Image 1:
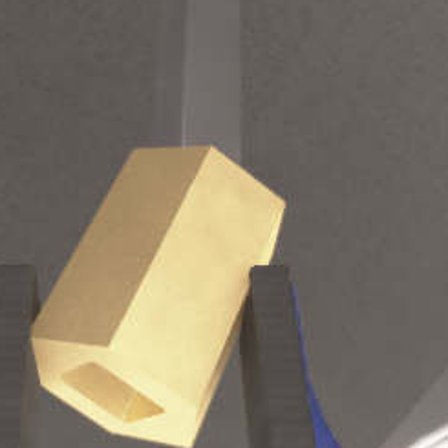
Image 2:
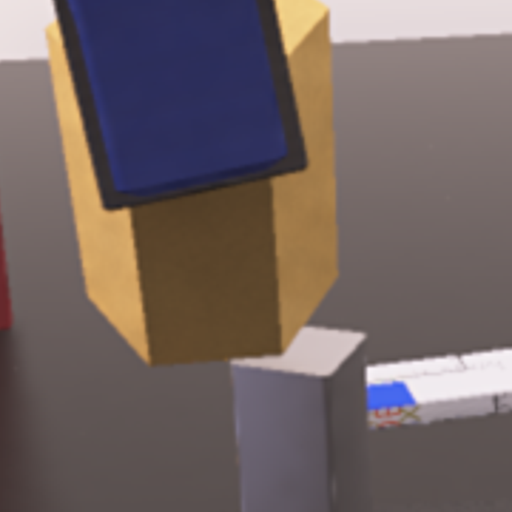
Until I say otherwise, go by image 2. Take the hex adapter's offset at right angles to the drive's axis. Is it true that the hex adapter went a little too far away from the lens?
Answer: Yes
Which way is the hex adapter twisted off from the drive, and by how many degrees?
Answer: Clockwise, 4°
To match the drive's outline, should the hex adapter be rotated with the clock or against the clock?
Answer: against
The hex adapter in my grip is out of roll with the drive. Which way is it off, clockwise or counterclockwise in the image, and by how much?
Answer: Clockwise, by 4°.
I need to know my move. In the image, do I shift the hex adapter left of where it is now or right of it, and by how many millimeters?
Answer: Right of it, 9.7 mm
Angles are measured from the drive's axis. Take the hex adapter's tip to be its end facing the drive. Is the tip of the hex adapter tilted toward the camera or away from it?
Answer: away
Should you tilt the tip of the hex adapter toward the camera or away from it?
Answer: toward
